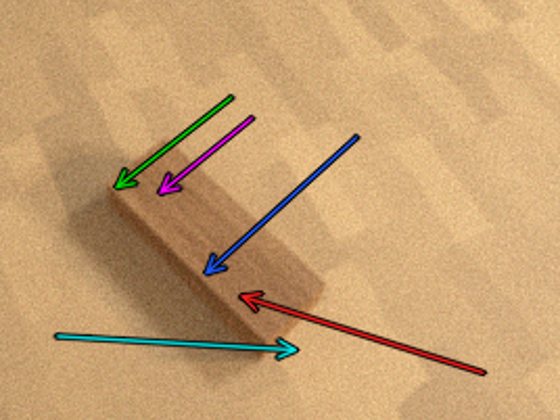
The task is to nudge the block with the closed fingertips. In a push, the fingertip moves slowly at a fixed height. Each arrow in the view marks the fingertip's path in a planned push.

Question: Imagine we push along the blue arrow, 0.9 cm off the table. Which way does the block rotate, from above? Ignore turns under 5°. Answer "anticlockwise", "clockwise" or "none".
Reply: clockwise
